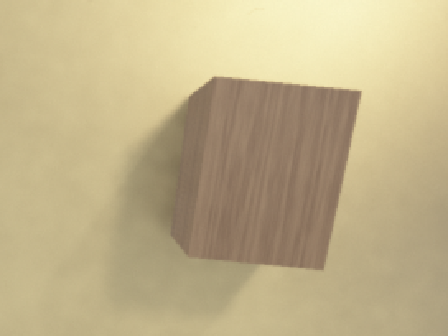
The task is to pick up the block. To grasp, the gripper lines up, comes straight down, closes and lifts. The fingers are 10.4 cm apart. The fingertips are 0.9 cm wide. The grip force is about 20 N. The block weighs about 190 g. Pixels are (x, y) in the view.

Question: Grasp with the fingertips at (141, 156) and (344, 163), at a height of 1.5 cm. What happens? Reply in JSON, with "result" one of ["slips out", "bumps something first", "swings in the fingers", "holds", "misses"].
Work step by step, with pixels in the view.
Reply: Way in: clear.
The fingers overlap it by 5.8 cm from their tips.
Width at the pads: 5.9 cm
Once gripped, the pads press on it head-on.
Weight: about 190 g
Center of mass: (250, 174), 0.7 cm horizontally from the middle of where it's gripped
The pads can hold that.
Answer: {"result": "holds"}
